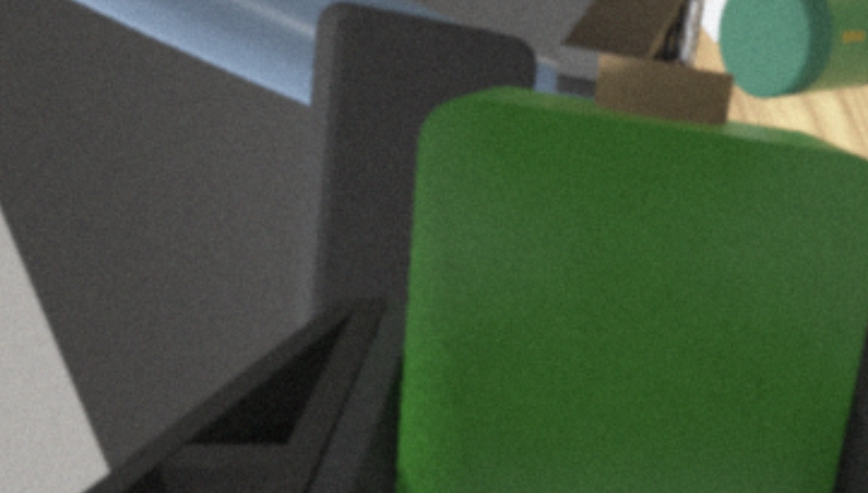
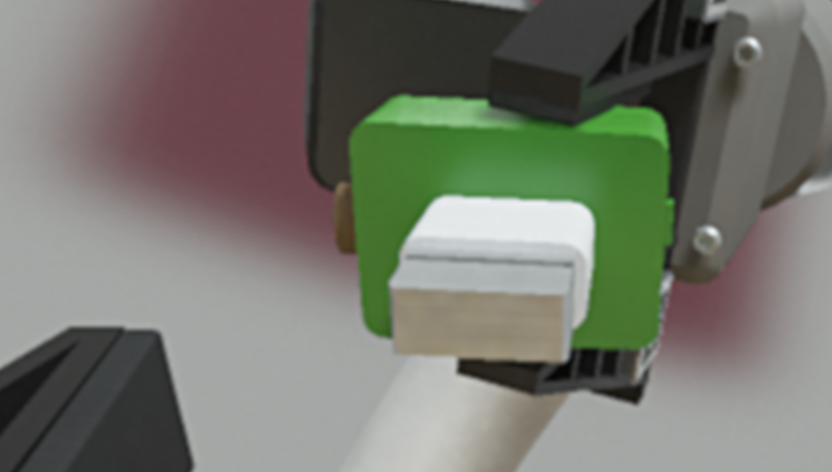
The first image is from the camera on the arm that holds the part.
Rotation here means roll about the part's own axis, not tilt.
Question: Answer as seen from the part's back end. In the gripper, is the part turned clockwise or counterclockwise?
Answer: clockwise
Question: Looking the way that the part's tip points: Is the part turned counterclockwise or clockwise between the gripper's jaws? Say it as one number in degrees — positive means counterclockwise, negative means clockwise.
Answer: -7
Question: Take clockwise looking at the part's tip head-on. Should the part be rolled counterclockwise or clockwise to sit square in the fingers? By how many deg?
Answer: clockwise, 7°
